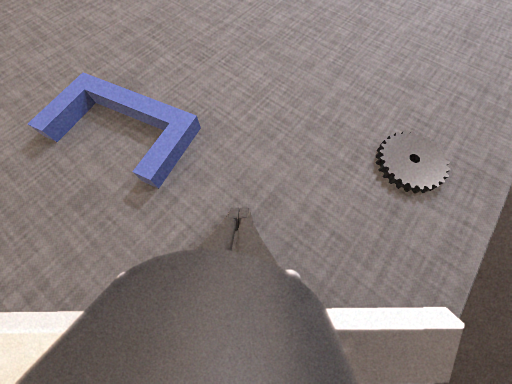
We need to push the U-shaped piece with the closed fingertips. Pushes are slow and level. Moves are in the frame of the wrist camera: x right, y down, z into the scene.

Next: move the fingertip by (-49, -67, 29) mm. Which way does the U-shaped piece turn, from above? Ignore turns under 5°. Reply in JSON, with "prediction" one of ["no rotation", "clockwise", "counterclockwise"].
{"prediction": "counterclockwise"}
